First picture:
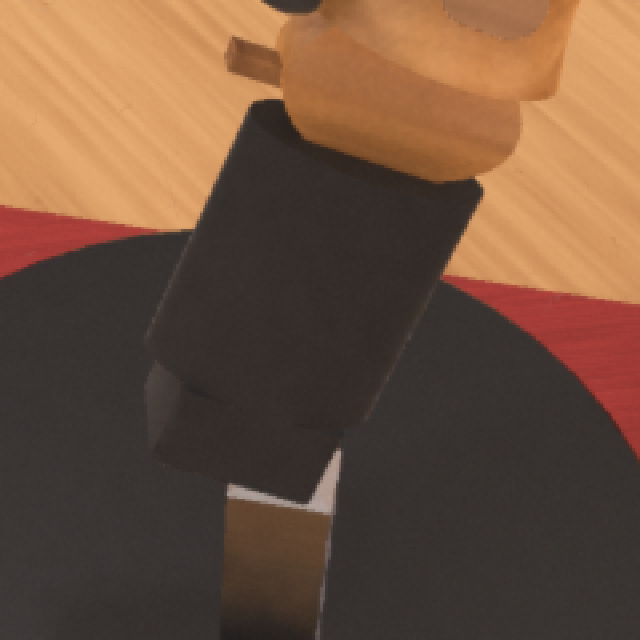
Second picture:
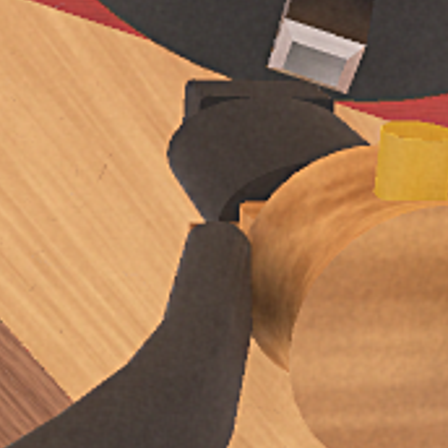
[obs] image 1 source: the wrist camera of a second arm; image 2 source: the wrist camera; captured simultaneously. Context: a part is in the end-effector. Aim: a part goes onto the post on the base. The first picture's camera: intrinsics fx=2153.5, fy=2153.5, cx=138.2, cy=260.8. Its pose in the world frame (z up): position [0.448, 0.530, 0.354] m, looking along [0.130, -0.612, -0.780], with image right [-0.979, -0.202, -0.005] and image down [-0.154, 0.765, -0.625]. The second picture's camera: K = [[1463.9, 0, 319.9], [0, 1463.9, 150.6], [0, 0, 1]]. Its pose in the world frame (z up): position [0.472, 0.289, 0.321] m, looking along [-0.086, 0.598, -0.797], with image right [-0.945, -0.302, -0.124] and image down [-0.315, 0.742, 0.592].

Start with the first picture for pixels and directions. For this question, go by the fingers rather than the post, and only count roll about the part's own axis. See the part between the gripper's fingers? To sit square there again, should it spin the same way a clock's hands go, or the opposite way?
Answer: It should spin the opposite way to a clock's hands, by 6°.
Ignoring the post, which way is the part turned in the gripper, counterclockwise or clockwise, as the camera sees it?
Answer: It's turned clockwise in the gripper.
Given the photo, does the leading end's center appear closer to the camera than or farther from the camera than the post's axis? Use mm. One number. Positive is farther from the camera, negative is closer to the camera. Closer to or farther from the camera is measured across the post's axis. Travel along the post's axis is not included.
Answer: -5.6
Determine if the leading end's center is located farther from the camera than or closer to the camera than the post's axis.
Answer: Closer
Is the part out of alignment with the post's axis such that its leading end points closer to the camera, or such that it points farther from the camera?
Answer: Closer
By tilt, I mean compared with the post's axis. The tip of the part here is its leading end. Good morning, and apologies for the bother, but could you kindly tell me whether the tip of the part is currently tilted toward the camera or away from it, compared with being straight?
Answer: Toward
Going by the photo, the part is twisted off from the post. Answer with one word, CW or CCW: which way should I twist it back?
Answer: CW
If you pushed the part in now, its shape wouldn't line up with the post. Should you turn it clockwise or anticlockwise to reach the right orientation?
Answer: Turn it clockwise.
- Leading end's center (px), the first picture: [224, 445]
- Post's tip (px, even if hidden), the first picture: [285, 463]
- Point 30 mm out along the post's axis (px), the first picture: [300, 295]
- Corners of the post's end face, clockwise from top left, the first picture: [254, 439], [323, 451], [317, 487], [246, 475]
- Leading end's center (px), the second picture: [246, 133]
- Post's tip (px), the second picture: [314, 64]
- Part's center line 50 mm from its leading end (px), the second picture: [368, 269]
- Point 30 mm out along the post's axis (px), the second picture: [282, 201]
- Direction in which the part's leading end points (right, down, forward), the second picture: [-0.29, -0.28, 0.91]
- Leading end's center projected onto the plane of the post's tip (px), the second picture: [260, 86]
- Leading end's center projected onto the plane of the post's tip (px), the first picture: [222, 502]
